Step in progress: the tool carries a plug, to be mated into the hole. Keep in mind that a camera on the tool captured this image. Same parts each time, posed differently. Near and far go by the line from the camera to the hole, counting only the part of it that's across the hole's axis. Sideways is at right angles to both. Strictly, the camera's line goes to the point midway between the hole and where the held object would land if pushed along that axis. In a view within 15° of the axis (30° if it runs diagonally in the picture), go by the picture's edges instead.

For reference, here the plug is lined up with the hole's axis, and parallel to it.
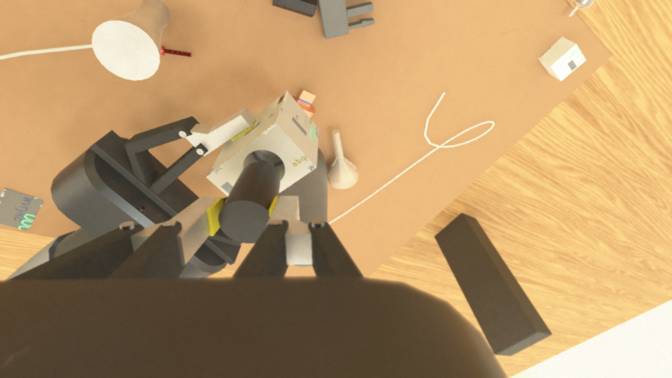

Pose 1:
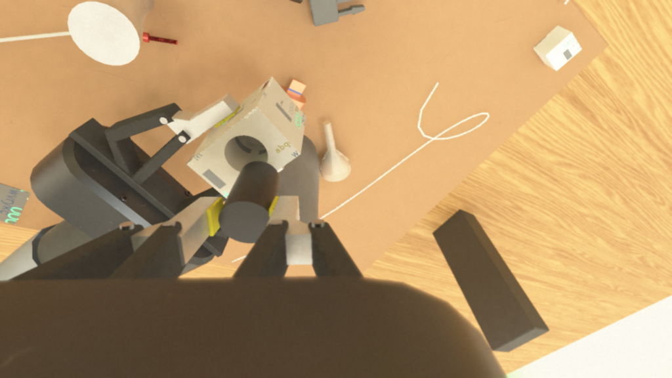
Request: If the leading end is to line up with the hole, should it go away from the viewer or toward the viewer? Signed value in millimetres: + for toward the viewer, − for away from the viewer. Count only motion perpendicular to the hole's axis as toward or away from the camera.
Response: 4
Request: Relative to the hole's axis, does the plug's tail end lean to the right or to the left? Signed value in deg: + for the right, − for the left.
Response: 1
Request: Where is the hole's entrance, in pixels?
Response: (246, 155)
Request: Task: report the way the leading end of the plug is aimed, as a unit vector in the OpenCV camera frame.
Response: [-0.02, -0.57, 0.82]

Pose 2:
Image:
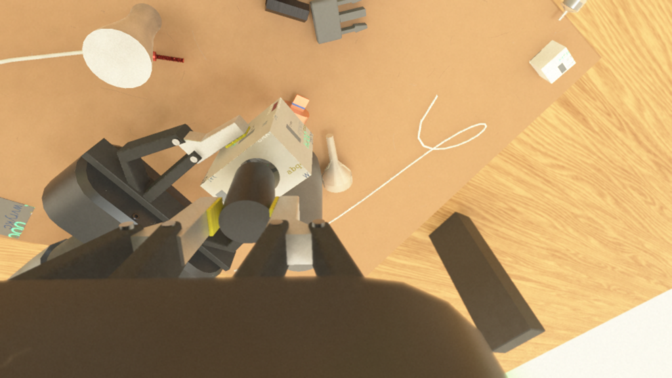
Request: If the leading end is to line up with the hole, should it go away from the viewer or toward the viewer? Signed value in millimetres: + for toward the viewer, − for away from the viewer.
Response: -3
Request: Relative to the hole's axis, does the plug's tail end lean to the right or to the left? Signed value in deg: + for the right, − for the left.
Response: 4
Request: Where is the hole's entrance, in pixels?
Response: (258, 176)
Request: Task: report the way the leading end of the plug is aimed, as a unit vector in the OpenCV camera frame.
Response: [-0.10, -0.55, 0.83]
